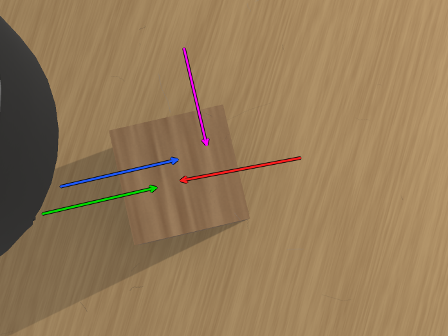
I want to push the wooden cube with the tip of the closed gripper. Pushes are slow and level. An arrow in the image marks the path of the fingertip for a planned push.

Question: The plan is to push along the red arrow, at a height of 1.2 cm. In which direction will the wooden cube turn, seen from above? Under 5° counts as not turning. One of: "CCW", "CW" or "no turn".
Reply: no turn
